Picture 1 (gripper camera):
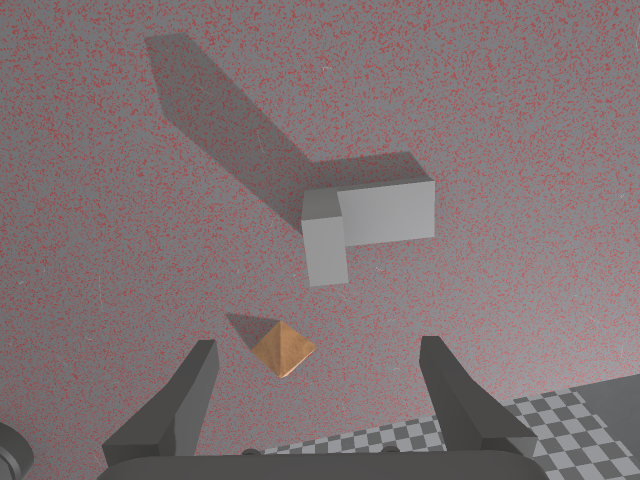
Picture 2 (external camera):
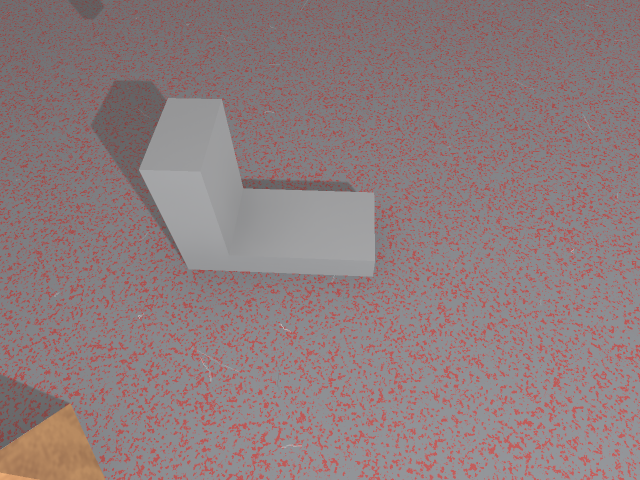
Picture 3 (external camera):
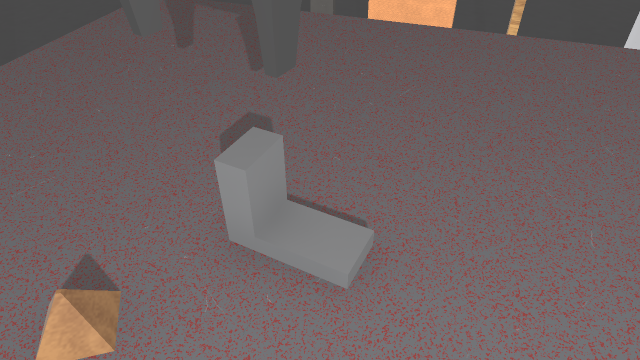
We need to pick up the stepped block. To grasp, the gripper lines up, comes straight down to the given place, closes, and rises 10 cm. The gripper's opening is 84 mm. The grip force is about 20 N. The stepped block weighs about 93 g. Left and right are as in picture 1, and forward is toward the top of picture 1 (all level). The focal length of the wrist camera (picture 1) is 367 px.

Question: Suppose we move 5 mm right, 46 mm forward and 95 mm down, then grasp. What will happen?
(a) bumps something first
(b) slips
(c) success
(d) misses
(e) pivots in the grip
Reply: b

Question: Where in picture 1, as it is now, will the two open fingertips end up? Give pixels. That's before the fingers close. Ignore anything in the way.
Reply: [256, 189] and [394, 187]

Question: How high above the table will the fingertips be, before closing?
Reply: 41 mm

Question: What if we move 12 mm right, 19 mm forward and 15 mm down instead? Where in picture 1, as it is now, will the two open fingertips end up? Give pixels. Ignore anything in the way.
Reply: [249, 293] and [442, 290]

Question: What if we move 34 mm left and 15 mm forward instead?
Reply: [128, 322] and [339, 318]

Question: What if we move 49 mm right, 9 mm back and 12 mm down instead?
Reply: [335, 351] and [518, 348]

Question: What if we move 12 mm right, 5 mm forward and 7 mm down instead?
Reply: [250, 333] and [445, 329]
